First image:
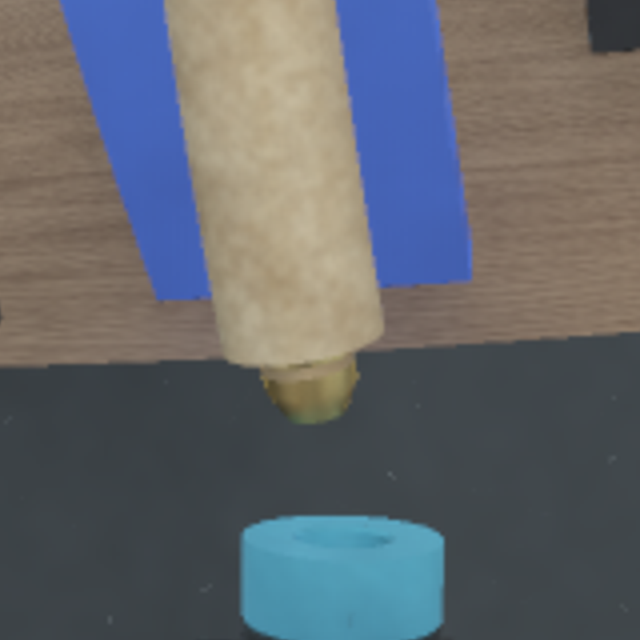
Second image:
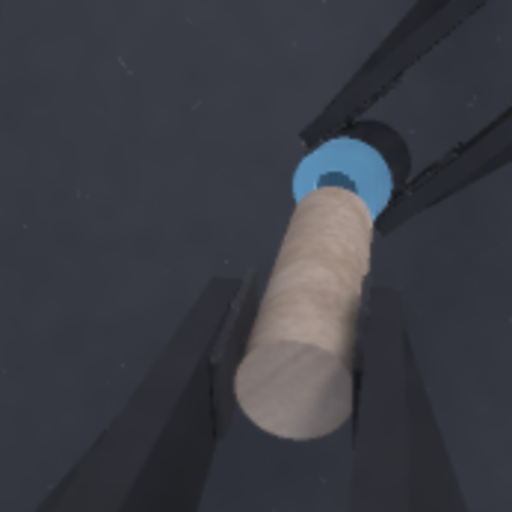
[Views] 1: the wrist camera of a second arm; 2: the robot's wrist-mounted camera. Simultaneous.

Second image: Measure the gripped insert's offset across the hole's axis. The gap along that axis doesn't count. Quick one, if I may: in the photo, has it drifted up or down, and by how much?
Up, 0.9 mm

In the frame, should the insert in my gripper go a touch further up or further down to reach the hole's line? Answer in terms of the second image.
down

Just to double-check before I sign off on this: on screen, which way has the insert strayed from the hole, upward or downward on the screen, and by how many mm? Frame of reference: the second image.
Upward, 0.9 mm

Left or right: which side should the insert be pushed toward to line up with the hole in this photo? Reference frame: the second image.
left

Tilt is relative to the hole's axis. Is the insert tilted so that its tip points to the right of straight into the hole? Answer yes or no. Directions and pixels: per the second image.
no

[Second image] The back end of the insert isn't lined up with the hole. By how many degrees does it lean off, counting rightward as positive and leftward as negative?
+16°
